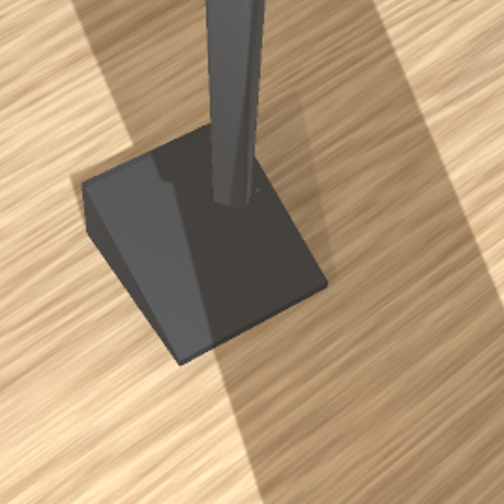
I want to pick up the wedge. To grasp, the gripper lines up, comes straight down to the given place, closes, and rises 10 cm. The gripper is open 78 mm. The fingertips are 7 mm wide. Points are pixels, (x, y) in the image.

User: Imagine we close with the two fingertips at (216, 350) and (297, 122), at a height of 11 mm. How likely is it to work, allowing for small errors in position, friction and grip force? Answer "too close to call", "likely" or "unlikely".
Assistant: unlikely
